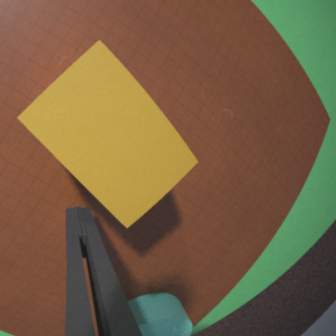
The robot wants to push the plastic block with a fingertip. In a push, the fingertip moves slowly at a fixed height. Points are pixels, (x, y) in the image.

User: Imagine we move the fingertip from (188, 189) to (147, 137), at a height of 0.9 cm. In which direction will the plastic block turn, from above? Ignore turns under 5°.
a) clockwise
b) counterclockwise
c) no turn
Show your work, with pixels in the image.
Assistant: In the image, it goes mostly up.
The center of mass is at (102, 130). Projected to the push's height, it's at (95, 125).
The push's line passes right of the center of mass.
Pushing up, right of the center of mass, turns it counterclockwise.
Answer: b
